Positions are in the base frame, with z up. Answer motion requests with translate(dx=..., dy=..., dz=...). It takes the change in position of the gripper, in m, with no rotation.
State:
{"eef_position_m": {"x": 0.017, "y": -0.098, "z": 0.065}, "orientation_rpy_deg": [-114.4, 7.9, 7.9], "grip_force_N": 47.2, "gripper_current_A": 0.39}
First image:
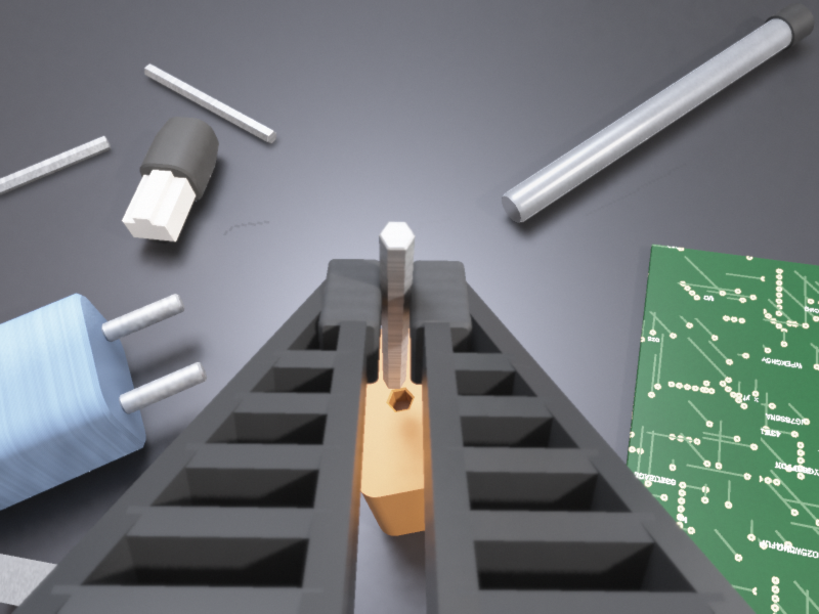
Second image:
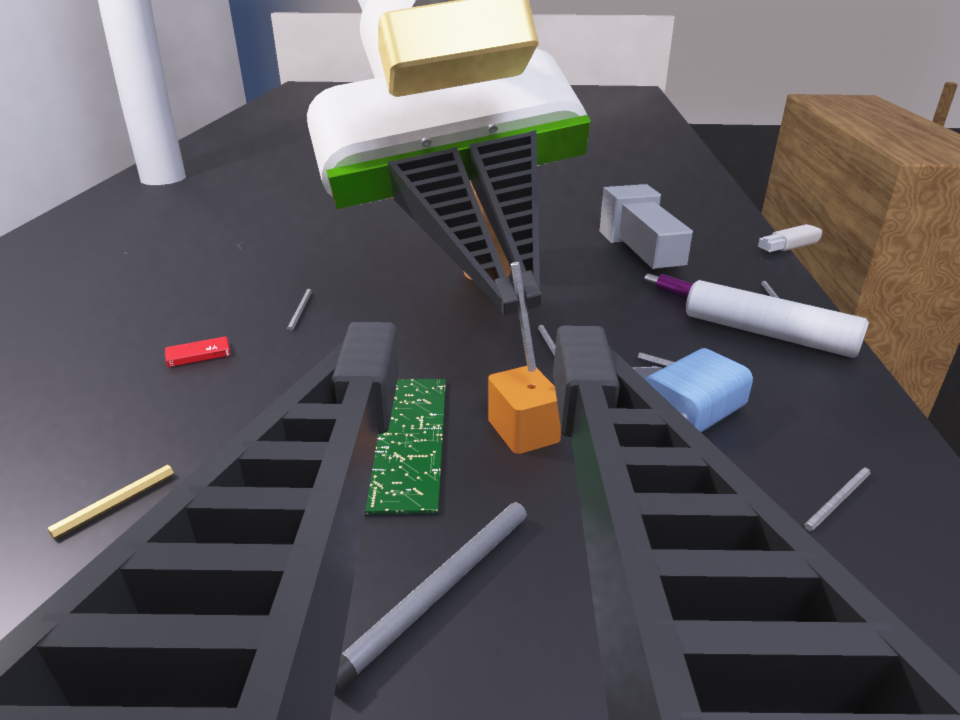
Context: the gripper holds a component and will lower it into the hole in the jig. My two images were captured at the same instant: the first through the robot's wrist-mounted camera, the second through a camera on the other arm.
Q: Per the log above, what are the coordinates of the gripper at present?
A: {"x": 0.017, "y": -0.098, "z": 0.065}
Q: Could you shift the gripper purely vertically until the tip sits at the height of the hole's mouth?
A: translate(dx=0.000, dy=0.000, dz=-0.008)
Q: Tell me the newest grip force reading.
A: 47.2 N
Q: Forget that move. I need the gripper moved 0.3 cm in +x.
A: translate(dx=0.003, dy=0.000, dz=0.000)
